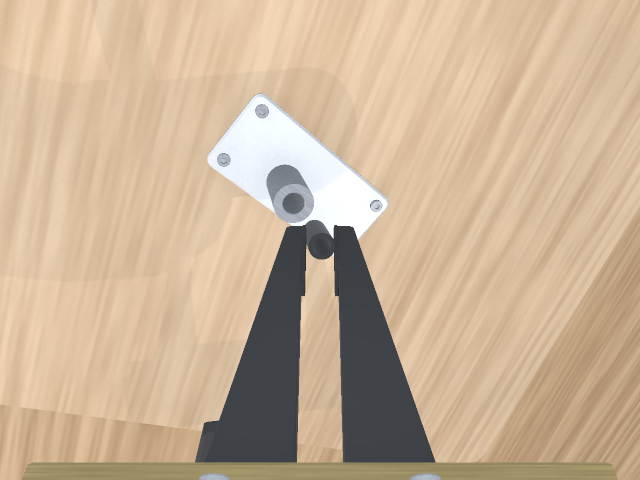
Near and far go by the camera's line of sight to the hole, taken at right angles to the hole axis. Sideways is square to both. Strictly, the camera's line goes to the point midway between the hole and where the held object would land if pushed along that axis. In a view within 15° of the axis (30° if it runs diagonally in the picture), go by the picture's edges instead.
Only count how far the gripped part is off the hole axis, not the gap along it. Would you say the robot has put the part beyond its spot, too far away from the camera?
No

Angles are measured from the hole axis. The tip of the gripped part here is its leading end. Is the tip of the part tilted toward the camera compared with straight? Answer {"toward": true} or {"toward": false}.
{"toward": false}

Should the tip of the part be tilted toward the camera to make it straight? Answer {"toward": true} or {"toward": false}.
{"toward": true}

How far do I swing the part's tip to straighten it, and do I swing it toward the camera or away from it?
13°, toward the camera

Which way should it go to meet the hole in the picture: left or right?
Left

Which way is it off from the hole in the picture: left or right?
Right

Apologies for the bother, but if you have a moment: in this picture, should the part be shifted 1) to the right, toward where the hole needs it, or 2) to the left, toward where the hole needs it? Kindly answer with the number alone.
2
